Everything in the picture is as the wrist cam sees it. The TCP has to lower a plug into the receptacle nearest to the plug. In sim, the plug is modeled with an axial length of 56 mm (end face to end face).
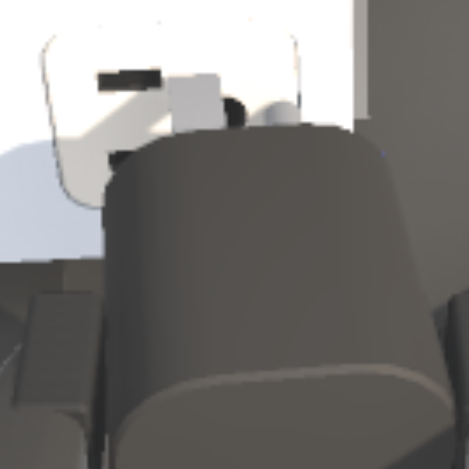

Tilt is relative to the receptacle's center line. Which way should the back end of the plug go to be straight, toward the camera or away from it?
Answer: Away from the camera, by 1.7°.
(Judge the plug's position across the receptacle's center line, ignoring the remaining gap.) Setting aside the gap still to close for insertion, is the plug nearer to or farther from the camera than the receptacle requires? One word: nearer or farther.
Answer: nearer
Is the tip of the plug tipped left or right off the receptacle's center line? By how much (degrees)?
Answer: Left, 4.2°
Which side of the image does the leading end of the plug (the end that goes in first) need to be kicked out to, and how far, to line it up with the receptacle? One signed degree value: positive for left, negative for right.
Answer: -4.2°
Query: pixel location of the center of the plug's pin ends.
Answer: (235, 116)
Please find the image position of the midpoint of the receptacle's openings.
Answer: (175, 118)
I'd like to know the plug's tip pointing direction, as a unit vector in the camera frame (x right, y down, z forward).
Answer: [-0.11, -0.56, 0.82]
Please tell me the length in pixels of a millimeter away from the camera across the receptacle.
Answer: 6.2
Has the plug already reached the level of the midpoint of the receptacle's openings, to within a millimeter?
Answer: Yes
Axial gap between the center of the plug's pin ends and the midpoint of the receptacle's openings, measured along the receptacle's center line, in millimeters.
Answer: 0.7 mm
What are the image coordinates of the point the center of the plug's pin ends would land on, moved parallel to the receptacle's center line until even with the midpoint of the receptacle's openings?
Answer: (235, 112)
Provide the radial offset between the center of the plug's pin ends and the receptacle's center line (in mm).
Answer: 7.6 mm
